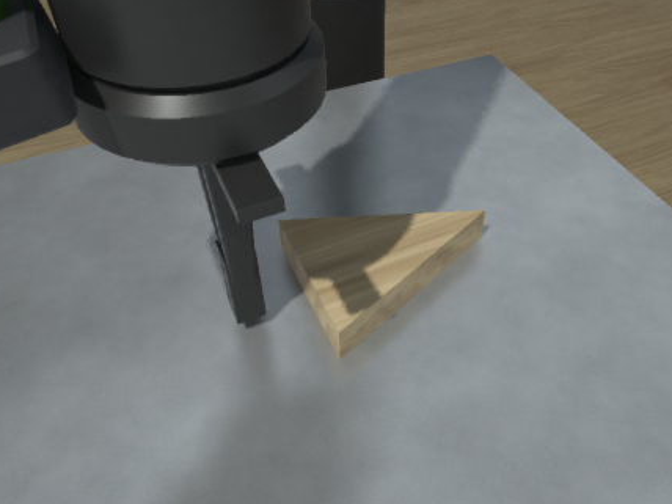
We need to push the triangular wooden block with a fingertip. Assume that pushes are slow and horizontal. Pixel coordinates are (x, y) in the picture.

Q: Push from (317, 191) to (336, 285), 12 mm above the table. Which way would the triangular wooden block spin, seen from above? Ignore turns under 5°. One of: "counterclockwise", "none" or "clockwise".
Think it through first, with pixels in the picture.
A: In the picture, it goes mostly down.
The center of mass is at (370, 263).
The push's line passes left of the center of mass.
Pushing down, left of the center of mass, turns it counterclockwise.
Answer: counterclockwise
